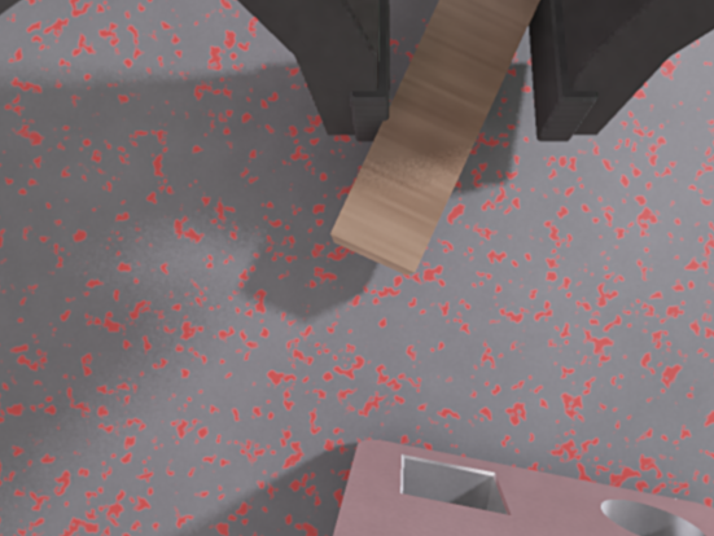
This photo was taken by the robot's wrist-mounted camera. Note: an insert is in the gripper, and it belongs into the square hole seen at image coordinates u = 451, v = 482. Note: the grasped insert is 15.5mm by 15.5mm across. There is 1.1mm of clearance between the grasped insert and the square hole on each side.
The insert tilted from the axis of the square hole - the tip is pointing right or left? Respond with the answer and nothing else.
Left

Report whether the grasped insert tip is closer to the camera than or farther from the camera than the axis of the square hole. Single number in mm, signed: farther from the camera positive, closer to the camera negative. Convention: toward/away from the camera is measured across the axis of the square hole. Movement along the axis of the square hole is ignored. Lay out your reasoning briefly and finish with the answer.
Tip at (371, 259), square hole at (451, 482)
Gap along the axis ≈ 36.9 mm
Pushed straight in, it lands at (333, 460)
Its miss has a component of 3.9 px closer to the camera
Scale that way ≈ 2.07 px/mm
Offset = 3.9 / 2.07 = 1.9 mm
=> -1.9

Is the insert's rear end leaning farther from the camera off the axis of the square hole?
Yes

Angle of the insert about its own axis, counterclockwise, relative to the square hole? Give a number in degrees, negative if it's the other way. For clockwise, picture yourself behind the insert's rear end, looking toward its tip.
2
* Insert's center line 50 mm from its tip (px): (485, 11)
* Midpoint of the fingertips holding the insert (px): (460, 77)
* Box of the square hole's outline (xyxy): [403, 455, 508, 514]
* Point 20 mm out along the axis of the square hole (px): (472, 373)
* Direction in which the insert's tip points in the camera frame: [-0.42, 0.91, -0.03]
